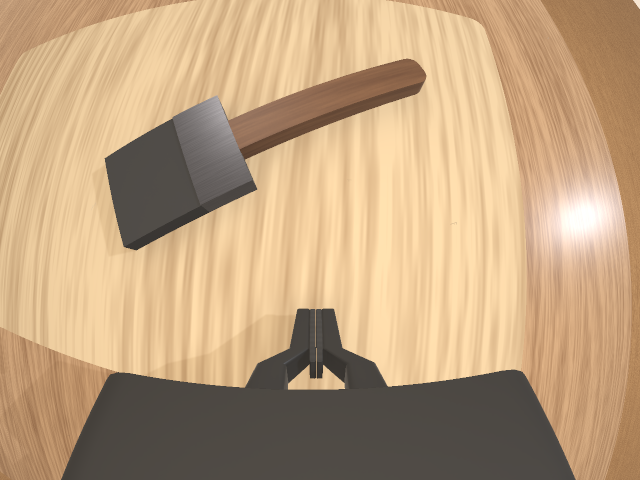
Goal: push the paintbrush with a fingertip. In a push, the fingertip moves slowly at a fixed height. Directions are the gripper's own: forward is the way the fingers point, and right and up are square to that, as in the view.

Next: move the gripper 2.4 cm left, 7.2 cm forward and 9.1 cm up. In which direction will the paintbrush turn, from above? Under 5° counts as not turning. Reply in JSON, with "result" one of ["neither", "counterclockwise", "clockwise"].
{"result": "counterclockwise"}

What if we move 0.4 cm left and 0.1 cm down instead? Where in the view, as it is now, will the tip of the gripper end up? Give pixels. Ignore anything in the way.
[307, 320]
